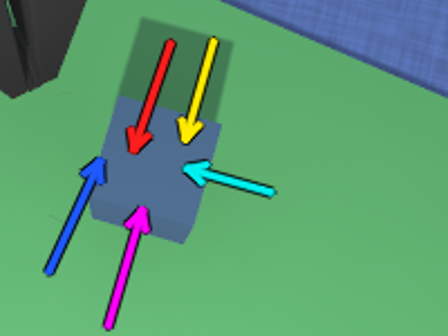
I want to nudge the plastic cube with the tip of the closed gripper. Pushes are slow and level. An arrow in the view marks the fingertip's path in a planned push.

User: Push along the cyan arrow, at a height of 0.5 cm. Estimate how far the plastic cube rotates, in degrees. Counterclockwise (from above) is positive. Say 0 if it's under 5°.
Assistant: 25
